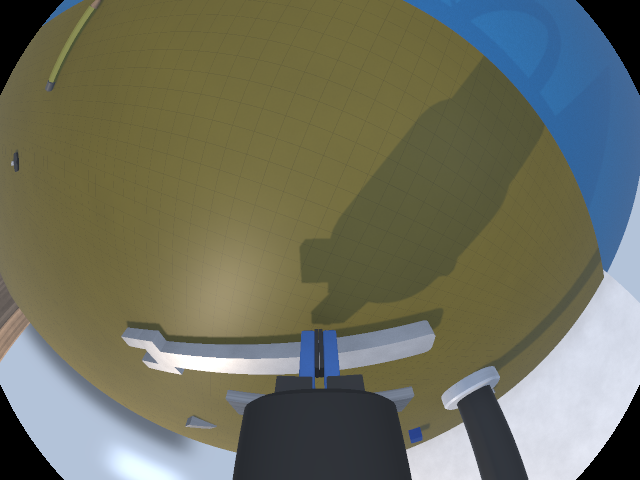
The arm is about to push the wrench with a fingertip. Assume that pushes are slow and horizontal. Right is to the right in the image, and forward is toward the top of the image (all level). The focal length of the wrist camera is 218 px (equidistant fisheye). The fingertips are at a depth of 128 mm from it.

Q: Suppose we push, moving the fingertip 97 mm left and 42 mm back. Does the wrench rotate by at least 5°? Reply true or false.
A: false
